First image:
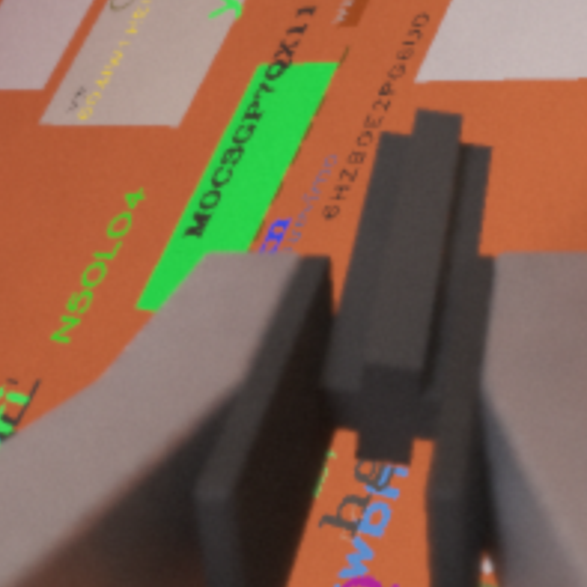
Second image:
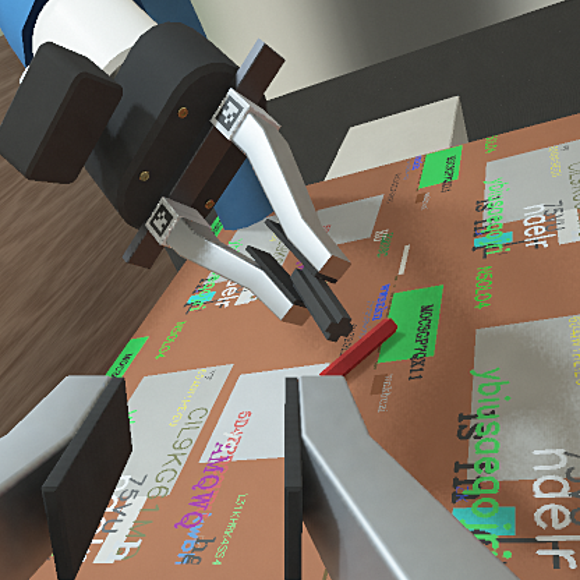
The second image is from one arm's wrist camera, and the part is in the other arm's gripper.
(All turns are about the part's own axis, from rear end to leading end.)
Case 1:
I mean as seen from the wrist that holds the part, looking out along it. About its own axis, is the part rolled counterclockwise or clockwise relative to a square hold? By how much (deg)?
Clockwise, 9°
